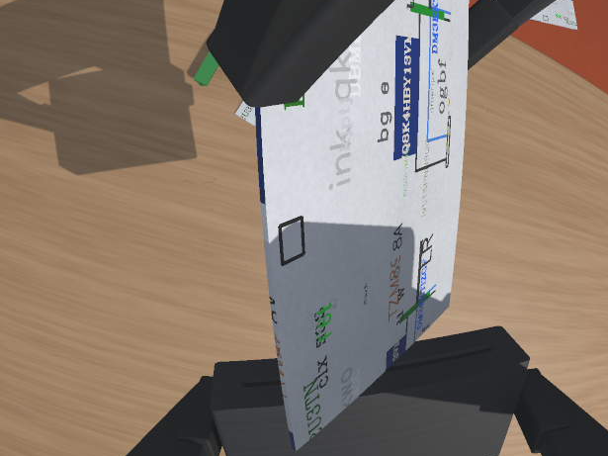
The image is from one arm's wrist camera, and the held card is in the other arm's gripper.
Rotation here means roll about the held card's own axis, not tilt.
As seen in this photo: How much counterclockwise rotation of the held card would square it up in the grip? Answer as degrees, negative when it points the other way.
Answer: +9.3
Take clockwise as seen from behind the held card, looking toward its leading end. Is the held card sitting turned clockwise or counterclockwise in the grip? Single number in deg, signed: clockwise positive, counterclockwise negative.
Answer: +9.3
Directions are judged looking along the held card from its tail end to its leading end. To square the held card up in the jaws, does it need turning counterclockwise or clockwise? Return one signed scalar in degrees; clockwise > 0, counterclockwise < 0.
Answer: -9.3
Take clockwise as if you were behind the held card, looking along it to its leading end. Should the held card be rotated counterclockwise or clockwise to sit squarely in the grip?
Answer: Counterclockwise
